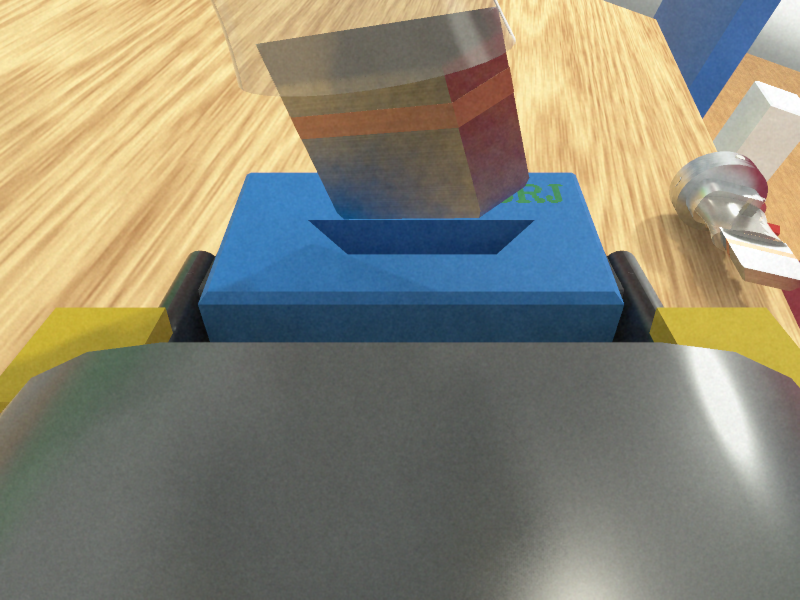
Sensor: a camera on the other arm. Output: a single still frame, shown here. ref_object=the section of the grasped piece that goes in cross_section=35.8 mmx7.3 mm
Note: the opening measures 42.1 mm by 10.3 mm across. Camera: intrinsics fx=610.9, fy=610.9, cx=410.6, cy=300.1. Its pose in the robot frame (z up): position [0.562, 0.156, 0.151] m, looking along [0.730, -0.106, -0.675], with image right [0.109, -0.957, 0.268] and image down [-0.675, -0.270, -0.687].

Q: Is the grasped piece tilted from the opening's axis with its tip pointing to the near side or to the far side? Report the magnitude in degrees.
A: 4 degrees to the far side
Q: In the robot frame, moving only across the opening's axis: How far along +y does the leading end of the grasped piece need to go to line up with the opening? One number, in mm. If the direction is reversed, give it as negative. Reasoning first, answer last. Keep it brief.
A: Move right ≈ 1.2 mm, along [0.09, -0.96, 0.27]
Move to the far side ≈ 6.3 mm, along [1.00, 0.09, -0.03]
y: 1.2 × -0.96 + 6.3 × 0.09 = -0.6 mm
=> -0.6
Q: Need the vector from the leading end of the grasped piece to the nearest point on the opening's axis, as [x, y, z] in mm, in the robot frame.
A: [6.4, -0.6, 0.2]
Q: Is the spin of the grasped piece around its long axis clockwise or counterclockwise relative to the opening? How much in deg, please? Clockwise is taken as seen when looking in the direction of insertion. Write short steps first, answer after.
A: Across its tip, its midline runs from (328, 205) to (513, 202)
Matched to the opening, that would run from (321, 226) to (514, 179)
So it's rolled about 19° clockwise
=> 19 degrees clockwise
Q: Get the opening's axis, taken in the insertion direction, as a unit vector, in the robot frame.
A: [0.00, -0.27, -0.96]
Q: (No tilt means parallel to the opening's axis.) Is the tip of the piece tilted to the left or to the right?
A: The tip is tilted to the right.
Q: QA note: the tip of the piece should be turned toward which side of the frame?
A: Left
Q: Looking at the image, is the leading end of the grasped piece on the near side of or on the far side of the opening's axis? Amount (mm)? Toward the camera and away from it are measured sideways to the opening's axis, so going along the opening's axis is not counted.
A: 6.3 mm to the near side
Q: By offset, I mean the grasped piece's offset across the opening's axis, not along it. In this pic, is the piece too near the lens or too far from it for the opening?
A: Too near
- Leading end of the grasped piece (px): (414, 204)
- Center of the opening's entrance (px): (421, 236)
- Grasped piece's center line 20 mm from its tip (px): (373, 91)
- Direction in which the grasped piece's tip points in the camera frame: [0.28, 0.66, 0.70]
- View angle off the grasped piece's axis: 54 degrees
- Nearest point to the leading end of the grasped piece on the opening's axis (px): (422, 182)
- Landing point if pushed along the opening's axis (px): (414, 258)
